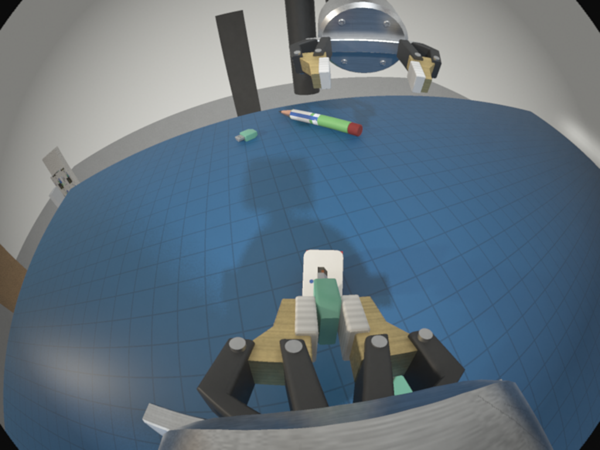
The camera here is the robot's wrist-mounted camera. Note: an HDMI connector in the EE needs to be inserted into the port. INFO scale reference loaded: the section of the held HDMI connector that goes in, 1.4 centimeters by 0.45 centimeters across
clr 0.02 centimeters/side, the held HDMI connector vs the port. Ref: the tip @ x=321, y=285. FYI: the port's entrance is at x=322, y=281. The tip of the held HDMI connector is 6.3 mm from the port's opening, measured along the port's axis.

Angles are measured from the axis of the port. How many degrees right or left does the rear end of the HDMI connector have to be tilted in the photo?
6° left.

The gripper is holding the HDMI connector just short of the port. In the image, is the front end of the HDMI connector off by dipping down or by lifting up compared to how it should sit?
up

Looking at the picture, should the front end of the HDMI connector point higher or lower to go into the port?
lower

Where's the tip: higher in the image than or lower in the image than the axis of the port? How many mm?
1.3 mm lower

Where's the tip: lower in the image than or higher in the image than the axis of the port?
lower

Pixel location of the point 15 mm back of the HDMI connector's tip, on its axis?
x=324, y=307

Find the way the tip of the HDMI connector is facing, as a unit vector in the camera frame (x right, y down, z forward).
[0.00, -0.35, 0.94]

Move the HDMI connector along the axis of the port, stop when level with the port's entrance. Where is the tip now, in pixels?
x=322, y=284
